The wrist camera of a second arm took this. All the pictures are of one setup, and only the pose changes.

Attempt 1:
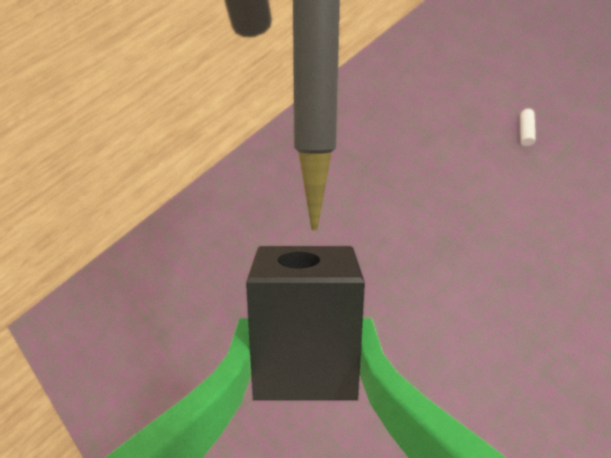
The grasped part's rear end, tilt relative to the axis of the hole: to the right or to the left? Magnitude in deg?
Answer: 0 degrees
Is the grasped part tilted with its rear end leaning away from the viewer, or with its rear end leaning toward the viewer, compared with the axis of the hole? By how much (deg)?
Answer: 0 degrees

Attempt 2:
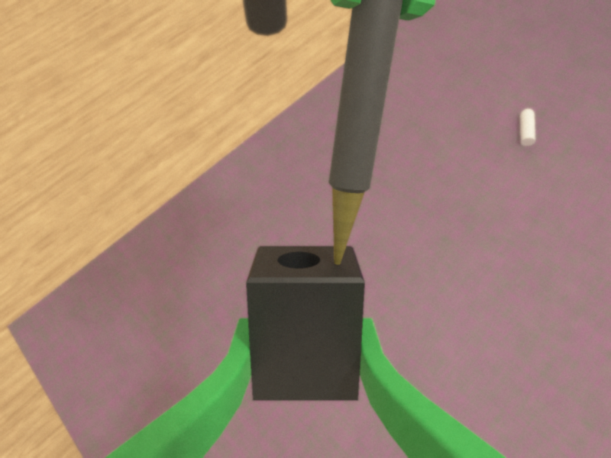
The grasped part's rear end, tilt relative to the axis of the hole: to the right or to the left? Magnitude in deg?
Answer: 6 degrees right
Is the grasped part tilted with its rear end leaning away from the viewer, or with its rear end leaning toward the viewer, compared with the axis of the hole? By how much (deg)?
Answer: 0 degrees

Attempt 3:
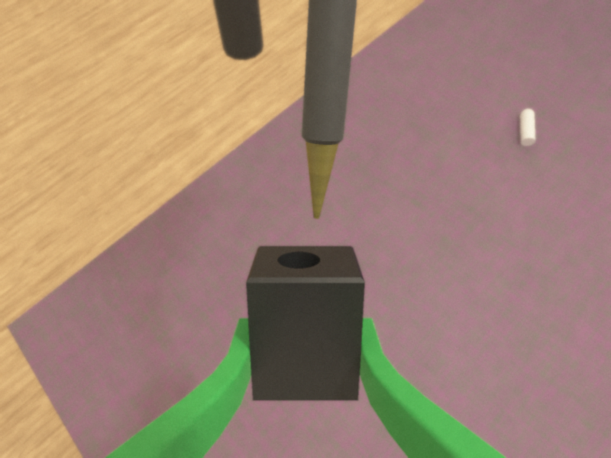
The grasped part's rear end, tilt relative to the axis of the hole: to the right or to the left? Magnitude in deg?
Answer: 3 degrees right
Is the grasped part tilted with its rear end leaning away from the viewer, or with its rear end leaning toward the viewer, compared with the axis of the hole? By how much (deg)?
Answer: 5 degrees toward

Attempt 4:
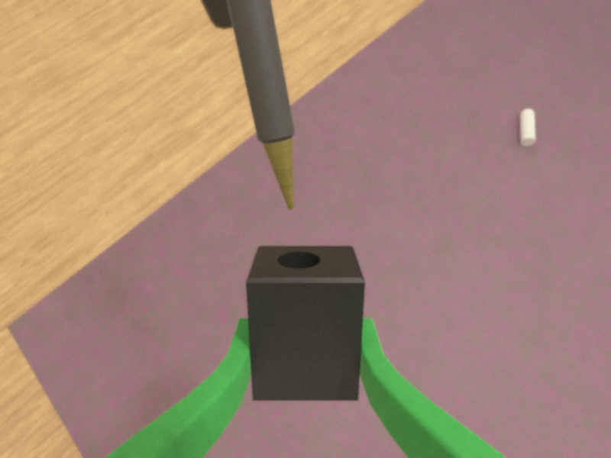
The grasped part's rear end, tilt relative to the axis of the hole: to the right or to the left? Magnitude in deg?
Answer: 10 degrees left
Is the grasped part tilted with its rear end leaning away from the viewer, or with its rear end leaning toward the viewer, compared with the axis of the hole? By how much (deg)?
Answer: 3 degrees toward

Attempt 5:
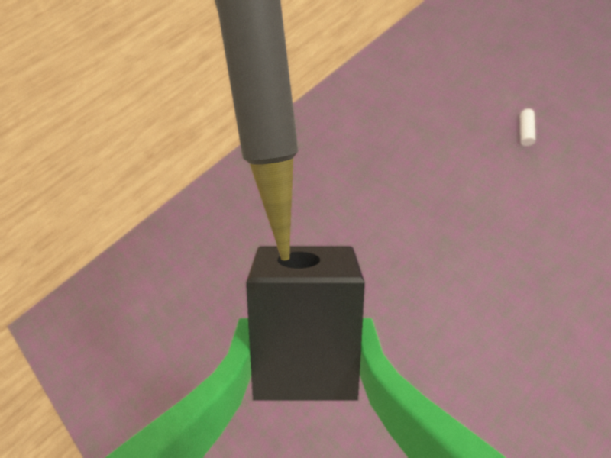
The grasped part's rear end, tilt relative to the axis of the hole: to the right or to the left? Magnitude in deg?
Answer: 6 degrees left
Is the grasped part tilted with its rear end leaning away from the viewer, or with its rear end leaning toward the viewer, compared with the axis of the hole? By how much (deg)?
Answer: 1 degree toward

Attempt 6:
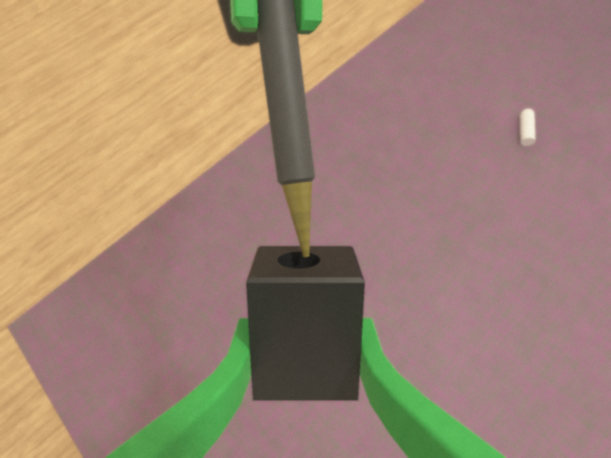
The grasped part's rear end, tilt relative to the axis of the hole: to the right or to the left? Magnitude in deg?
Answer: 7 degrees left
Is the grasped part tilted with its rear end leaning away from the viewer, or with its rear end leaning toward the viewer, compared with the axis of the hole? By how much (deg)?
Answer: 12 degrees away

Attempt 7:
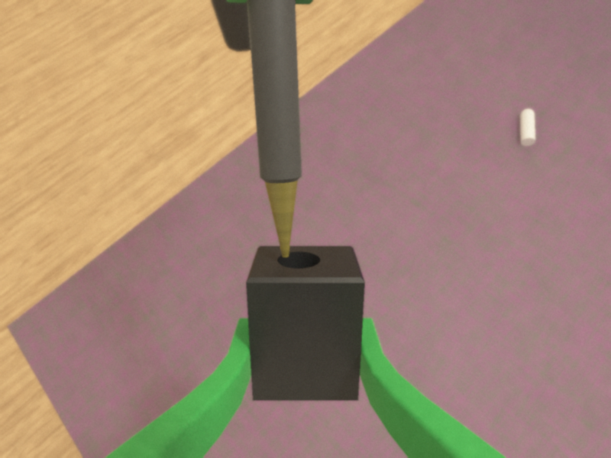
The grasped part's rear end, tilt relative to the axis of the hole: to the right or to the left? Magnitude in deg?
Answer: 2 degrees left
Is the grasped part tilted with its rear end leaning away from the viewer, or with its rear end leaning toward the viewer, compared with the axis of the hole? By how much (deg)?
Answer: 1 degree away

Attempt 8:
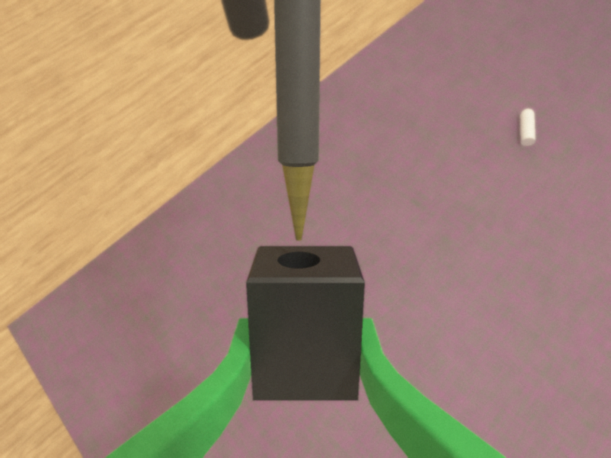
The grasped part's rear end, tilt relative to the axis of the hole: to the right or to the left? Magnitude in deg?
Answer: 0 degrees
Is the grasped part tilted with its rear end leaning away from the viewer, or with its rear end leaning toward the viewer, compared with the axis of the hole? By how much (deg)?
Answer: 0 degrees
